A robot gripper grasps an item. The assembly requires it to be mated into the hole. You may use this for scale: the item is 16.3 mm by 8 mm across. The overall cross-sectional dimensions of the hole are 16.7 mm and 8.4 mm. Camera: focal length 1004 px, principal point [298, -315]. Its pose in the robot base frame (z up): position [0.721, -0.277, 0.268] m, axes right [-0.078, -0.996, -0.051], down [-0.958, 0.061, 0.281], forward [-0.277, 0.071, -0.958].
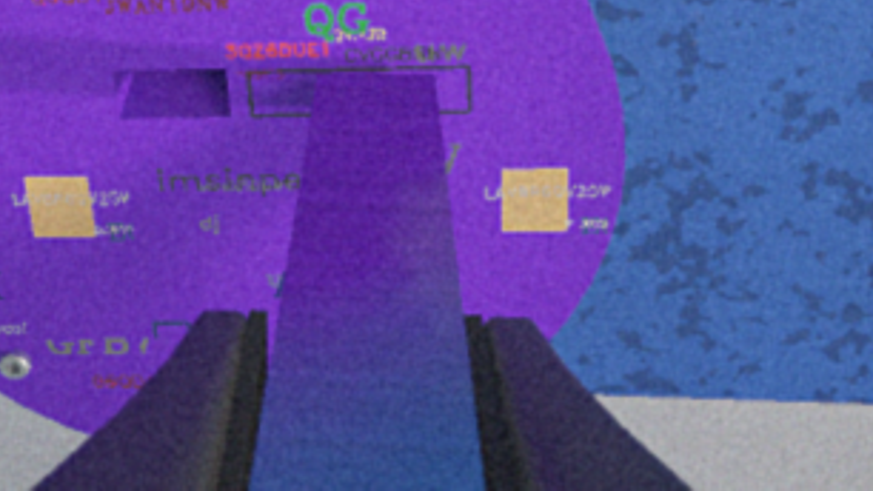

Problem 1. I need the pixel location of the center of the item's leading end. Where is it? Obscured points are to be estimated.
[376, 98]

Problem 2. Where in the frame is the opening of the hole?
[171, 94]

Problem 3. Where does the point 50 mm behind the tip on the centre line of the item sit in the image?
[371, 341]

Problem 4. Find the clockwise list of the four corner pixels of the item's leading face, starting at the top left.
[326, 76], [427, 79], [427, 120], [326, 117]

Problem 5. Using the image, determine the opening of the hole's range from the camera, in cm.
15.9 cm

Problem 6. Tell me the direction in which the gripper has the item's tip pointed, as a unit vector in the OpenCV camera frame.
[0.09, -0.03, 1.00]

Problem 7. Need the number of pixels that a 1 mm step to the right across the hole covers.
6.9

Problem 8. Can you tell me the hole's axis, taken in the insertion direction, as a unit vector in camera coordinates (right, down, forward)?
[0.05, -0.28, 0.96]

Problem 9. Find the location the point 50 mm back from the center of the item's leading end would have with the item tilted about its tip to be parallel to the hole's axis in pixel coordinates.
[389, 464]

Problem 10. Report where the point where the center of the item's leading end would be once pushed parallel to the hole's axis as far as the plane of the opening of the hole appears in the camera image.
[376, 82]

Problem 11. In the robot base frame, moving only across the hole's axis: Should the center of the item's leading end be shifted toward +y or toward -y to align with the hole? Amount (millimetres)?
+y, 30 mm

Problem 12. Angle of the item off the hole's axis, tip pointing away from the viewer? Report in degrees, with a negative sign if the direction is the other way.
14

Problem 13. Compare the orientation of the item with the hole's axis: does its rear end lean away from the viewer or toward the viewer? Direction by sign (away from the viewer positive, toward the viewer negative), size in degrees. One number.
-14

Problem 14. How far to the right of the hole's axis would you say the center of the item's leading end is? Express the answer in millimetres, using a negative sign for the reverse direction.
29

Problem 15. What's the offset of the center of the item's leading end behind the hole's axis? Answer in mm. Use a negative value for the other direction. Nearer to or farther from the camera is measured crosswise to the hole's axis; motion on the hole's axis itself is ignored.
-6

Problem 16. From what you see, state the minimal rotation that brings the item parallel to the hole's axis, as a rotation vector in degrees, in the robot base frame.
[1, -15, 0]

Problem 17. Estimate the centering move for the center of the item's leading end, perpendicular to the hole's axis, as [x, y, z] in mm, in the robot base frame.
[-0.9, 29.7, 0.0]

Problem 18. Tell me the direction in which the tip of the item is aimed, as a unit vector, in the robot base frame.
[-0.25, -0.02, -0.97]

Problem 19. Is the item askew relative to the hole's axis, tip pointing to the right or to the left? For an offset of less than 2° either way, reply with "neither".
Right

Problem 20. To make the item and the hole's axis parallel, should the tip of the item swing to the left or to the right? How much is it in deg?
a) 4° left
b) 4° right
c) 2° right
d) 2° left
a
